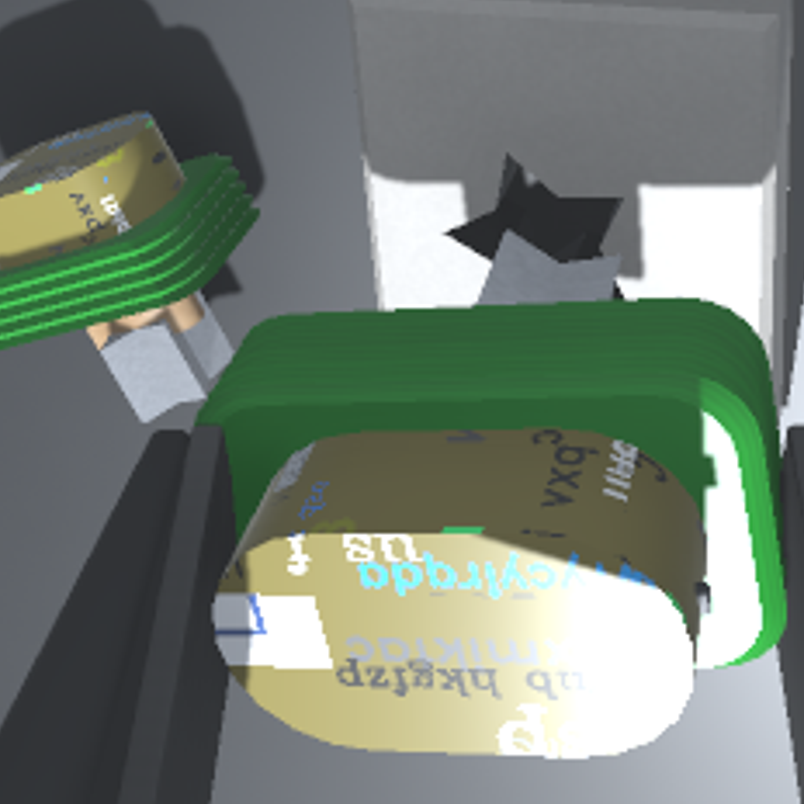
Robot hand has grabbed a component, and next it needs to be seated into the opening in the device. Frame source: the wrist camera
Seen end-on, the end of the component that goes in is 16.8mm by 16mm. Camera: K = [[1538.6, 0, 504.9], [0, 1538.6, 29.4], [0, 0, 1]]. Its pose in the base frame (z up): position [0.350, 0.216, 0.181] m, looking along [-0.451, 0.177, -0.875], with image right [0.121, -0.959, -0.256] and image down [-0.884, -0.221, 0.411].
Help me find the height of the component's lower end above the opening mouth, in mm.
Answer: 5 mm
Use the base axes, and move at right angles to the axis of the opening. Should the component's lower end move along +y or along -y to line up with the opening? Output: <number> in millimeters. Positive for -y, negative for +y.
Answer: -3
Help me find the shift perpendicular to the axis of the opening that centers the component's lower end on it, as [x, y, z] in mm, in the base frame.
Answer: [2.8, 2.6, 0.0]
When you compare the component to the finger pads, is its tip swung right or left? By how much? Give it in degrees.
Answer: Right, 12°
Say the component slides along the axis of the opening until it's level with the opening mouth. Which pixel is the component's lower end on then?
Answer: (566, 274)
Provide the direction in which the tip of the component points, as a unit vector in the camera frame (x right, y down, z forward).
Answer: [0.20, -0.39, 0.90]
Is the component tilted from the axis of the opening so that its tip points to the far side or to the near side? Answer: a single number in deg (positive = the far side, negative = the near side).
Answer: +2
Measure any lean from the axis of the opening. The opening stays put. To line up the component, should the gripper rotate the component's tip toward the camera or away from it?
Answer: Rotate the tip 2° toward the camera.
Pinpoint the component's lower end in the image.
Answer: (553, 306)
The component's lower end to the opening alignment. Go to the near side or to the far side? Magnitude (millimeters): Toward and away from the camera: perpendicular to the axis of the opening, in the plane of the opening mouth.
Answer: Near side, 2 mm
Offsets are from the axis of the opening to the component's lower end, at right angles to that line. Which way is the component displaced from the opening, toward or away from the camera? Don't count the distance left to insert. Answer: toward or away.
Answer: away
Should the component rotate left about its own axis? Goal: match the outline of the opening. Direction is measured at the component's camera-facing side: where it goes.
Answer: No
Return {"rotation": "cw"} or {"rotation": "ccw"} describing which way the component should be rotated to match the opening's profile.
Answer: {"rotation": "cw"}
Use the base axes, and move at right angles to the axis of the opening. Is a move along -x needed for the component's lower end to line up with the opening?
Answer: No
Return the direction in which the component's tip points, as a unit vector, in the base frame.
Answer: [-0.03, 0.05, -1.00]
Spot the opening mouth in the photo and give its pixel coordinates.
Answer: (542, 242)
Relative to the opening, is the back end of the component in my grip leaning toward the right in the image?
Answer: Yes
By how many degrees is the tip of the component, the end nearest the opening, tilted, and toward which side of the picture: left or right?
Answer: 3° to the left
